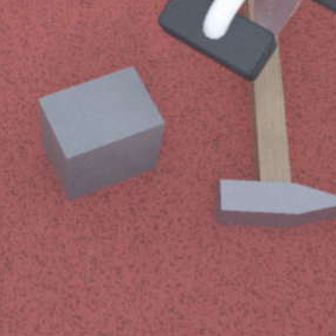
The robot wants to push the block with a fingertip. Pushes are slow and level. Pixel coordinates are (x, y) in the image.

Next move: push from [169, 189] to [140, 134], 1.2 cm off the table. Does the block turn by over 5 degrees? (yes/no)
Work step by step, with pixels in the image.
In the image, it goes mostly up.
The center of mass is at [99, 135]. Projected to the push's height, it's at [99, 150].
The push's line passes right of the center of mass.
Pushing up, right of the center of mass, turns it counterclockwise.
Answer: yes
